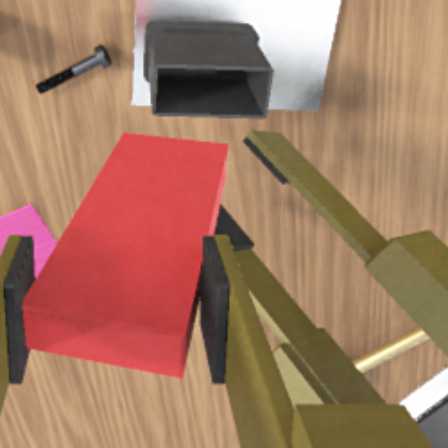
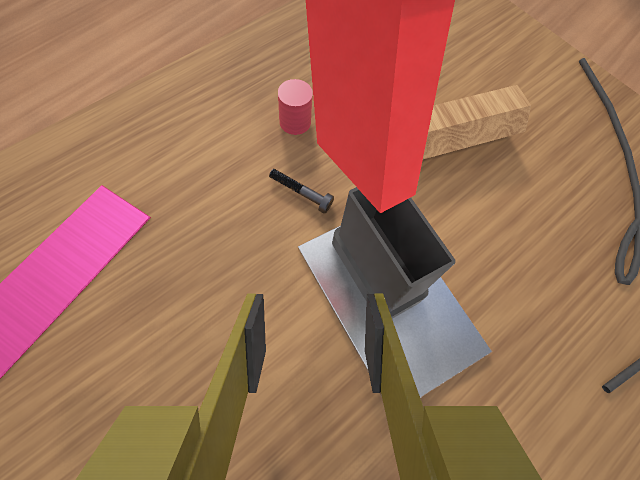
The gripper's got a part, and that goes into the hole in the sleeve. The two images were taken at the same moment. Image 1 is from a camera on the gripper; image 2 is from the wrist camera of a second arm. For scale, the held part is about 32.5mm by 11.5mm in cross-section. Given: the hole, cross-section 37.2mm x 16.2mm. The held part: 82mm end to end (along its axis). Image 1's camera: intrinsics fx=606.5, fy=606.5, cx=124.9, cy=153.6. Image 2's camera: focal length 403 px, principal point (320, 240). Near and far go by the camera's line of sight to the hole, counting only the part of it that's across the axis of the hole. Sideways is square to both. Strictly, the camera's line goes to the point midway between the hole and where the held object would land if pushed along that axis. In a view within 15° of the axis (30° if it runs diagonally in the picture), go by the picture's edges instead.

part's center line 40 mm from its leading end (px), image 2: (369, 29)
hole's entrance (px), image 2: (400, 225)
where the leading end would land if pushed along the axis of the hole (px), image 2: (352, 208)
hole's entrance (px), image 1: (211, 92)
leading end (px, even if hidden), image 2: (363, 169)

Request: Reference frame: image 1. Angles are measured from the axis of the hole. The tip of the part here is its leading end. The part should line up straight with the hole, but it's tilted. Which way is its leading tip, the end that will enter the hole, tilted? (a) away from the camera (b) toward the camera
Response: a

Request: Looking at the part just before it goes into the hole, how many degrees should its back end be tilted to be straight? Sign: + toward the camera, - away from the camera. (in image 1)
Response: -4°
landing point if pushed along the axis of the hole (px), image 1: (170, 121)

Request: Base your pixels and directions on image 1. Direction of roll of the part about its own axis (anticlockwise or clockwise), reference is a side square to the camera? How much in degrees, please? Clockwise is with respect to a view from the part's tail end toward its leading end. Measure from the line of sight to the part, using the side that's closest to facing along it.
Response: anticlockwise, 17°
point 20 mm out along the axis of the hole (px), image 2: (417, 196)
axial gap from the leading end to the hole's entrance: 24.2 mm
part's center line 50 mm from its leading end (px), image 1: (138, 246)
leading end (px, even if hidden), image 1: (174, 154)

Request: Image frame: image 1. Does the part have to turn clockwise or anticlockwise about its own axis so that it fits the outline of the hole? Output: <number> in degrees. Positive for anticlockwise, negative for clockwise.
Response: -2

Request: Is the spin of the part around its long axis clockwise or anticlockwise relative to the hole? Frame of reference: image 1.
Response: anticlockwise
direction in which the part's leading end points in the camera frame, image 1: [0.24, -0.44, 0.86]

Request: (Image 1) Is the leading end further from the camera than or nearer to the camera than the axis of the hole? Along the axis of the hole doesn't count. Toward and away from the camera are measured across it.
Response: further

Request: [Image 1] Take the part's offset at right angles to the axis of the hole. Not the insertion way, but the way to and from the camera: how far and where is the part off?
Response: 7.1 mm too far from the camera
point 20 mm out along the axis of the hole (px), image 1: (219, 116)
